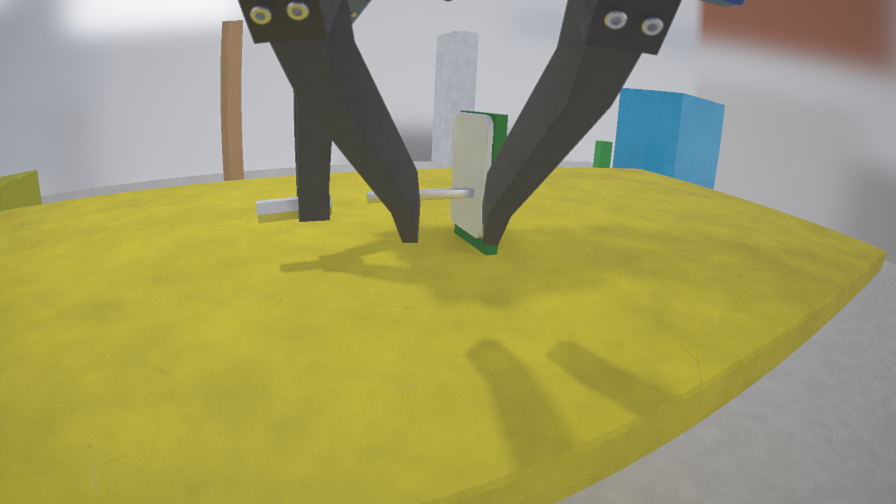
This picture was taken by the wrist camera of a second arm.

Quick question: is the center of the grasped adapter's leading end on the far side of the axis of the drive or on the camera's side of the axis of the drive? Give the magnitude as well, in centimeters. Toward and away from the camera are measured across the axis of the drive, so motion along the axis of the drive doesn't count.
Unclear from this view: probably between 0.7 cm to the camera's side and 0.6 cm to the far side. I'd look again from closer, or from another side.
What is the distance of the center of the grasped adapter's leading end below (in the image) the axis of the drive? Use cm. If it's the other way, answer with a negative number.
0.3
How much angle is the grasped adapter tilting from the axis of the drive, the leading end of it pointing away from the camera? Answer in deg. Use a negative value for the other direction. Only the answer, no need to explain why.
1
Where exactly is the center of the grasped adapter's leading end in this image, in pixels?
[330, 204]
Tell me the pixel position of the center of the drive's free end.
[367, 197]
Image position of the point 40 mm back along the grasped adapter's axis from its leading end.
[269, 210]
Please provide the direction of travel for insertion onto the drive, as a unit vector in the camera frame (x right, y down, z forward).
[0.92, -0.09, 0.38]
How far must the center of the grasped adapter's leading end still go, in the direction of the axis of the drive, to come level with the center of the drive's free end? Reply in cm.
2.4 cm
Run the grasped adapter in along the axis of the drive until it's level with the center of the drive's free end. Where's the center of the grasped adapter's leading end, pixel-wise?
[366, 201]
